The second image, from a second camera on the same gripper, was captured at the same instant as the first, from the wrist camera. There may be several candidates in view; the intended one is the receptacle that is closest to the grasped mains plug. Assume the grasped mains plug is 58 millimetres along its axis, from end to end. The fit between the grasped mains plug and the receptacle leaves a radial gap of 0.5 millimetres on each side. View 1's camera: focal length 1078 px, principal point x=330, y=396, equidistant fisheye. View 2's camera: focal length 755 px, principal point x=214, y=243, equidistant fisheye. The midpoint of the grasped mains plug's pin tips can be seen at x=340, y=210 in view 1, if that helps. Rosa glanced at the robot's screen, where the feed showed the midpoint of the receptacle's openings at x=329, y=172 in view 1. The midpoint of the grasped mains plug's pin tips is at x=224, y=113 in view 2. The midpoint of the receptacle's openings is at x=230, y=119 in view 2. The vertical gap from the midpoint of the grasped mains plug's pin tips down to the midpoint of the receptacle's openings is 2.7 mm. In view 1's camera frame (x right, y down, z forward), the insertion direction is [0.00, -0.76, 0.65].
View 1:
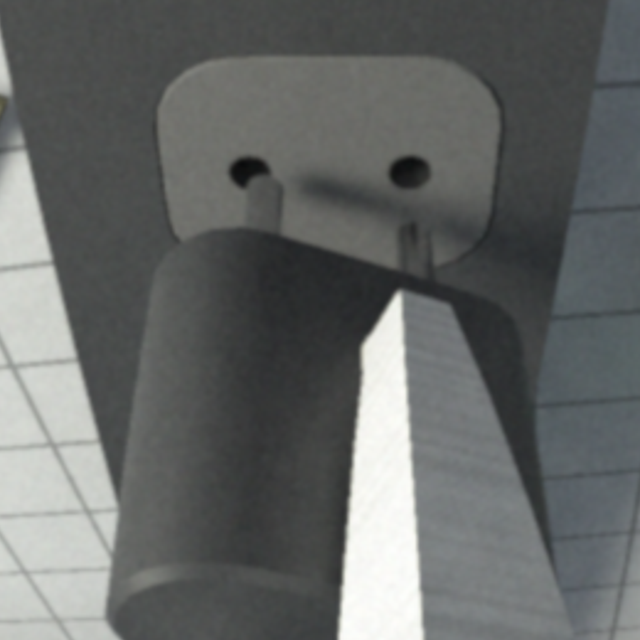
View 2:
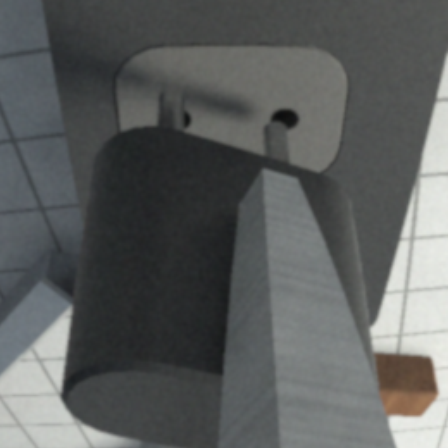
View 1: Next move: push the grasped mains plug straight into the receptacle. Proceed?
Not yet. Twist the grasped mains plug 22° counterclockwise, as seen from its back end. Move the grasped mains plug 1 mm left and 4 mm closer to the camera. Then guide it straight in.
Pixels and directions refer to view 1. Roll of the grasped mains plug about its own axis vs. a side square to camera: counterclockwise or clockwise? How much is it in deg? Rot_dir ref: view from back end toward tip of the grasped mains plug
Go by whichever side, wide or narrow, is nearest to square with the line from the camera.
23° clockwise
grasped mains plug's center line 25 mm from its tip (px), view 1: x=341, y=365
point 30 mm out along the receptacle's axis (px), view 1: x=329, y=358
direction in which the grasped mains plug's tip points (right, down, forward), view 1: [0.00, -0.76, 0.65]
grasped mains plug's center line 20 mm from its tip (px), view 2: x=225, y=198
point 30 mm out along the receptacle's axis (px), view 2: x=233, y=250
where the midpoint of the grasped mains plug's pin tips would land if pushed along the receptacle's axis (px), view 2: x=223, y=103
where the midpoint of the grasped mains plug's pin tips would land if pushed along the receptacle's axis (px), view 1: x=340, y=196
